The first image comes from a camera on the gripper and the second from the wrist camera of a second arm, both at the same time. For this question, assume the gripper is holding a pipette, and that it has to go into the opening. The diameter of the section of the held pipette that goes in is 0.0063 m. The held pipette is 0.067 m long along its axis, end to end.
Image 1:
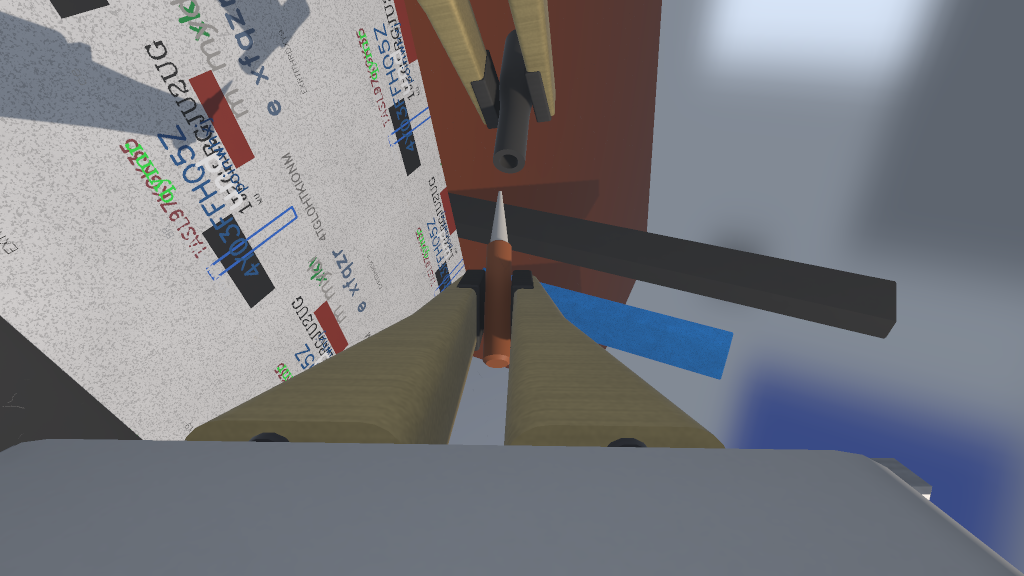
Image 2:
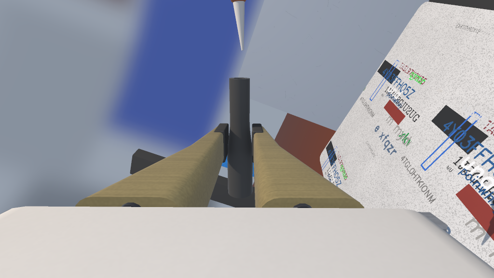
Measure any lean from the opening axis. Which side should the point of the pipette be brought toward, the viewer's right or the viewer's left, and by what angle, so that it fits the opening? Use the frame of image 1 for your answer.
The viewer's right, 5°

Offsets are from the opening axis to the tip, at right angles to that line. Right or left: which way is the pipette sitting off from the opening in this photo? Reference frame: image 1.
left

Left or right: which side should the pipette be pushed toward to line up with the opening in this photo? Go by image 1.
right

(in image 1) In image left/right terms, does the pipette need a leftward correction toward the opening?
No
